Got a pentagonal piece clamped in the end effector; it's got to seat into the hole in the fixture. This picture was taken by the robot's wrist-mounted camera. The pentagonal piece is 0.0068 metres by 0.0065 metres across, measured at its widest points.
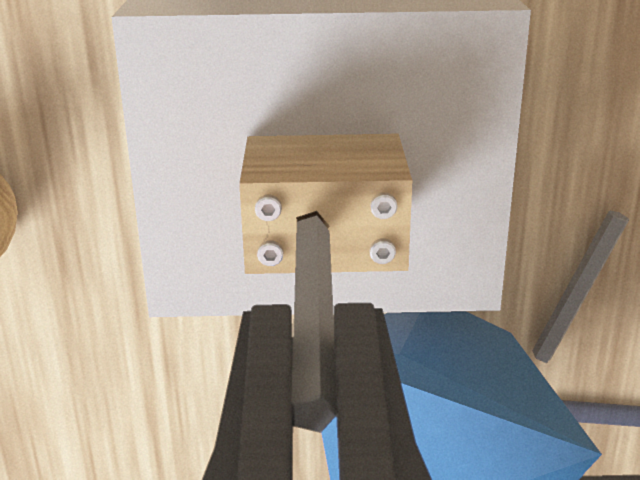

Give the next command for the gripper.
It's lined up and straight, so slide it straight in.
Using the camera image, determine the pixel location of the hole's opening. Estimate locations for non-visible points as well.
(311, 226)
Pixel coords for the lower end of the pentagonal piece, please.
(311, 230)
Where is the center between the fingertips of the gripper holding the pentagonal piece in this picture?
(313, 337)
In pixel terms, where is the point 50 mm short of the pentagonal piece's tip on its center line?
(312, 387)
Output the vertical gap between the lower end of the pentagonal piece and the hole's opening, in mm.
1.8 mm
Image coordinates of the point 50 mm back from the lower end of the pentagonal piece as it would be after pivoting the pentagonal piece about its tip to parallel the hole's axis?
(314, 386)
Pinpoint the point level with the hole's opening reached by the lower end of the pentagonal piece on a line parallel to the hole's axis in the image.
(311, 226)
